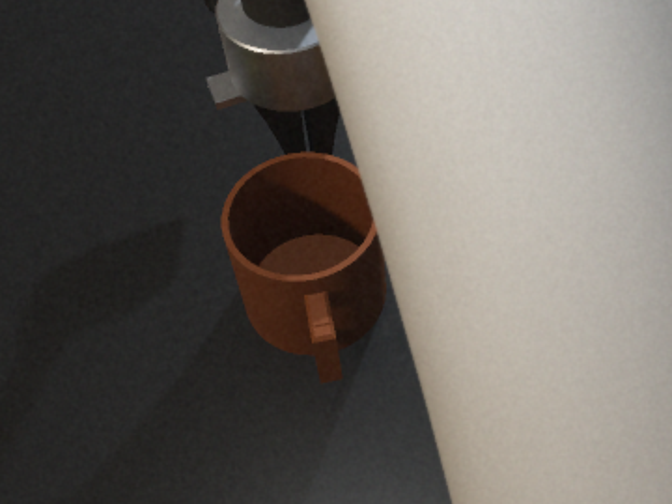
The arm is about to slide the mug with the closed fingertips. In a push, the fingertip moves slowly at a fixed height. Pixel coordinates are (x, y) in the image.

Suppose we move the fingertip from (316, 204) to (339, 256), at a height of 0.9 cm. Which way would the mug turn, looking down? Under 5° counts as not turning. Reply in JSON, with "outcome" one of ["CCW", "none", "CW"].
{"outcome": "CW"}
